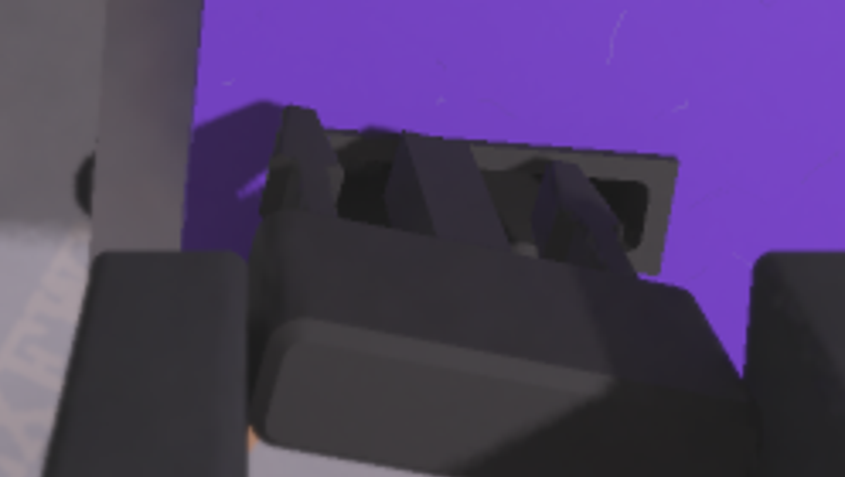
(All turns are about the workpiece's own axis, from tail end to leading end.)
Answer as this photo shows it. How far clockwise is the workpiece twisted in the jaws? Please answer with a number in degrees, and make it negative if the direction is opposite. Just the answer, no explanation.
14
